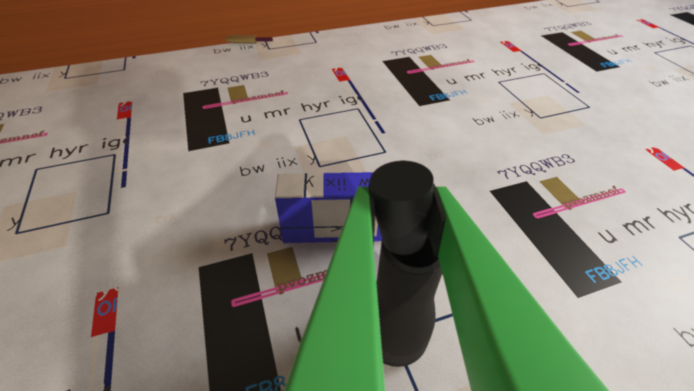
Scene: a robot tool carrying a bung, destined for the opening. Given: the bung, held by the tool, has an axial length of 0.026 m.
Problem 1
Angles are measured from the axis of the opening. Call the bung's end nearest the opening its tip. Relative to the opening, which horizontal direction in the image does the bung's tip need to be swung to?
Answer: Left

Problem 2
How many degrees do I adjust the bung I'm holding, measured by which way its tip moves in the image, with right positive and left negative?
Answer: -8.6°

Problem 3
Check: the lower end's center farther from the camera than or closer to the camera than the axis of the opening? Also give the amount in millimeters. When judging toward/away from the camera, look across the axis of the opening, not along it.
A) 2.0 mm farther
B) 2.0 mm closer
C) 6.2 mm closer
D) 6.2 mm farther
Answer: B
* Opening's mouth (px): (415, 245)
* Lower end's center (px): (403, 237)
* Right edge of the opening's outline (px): (441, 251)
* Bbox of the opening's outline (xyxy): [388, 224, 441, 267]
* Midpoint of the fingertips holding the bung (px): (399, 202)
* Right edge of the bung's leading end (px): (425, 240)
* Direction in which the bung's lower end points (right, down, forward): [0.12, 0.74, 0.66]
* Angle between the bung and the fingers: 85.6°

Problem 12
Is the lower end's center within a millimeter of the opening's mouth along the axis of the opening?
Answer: No
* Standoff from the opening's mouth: 5.3 mm
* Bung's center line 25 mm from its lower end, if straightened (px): (413, 187)
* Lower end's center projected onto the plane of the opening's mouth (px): (401, 246)
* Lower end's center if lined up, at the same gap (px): (417, 236)
